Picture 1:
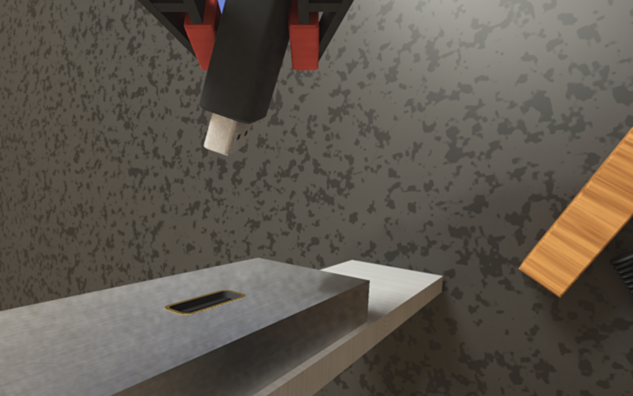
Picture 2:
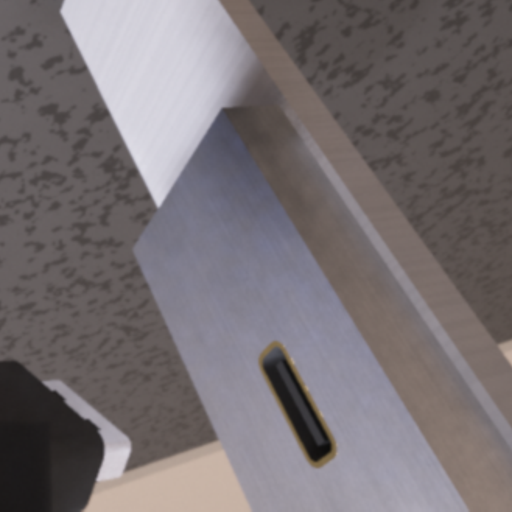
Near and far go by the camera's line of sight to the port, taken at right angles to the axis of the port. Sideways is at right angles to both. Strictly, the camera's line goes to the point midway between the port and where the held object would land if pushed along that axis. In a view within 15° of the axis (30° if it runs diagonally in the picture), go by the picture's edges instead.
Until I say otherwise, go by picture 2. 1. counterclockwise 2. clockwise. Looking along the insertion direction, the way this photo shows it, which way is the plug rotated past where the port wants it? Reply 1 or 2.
1
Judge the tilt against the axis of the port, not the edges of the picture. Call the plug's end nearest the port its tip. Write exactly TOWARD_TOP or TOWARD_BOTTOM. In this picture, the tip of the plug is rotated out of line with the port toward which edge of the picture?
TOWARD_BOTTOM
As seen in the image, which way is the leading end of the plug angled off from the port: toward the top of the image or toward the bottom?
bottom
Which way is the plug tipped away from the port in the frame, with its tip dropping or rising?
dropping
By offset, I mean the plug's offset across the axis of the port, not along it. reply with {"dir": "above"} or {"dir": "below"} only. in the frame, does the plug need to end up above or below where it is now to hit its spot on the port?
{"dir": "below"}
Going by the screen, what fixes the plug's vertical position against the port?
Bring it lower
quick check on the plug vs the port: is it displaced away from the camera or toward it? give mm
away from the camera, 1 mm
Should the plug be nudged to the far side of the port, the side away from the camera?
No
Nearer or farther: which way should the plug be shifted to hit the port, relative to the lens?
Nearer
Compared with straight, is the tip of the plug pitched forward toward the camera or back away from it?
The tip is pitched back away from the camera.
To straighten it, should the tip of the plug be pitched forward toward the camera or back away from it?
The tip should be pitched forward toward the camera.
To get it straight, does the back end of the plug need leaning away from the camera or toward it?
Away from the camera
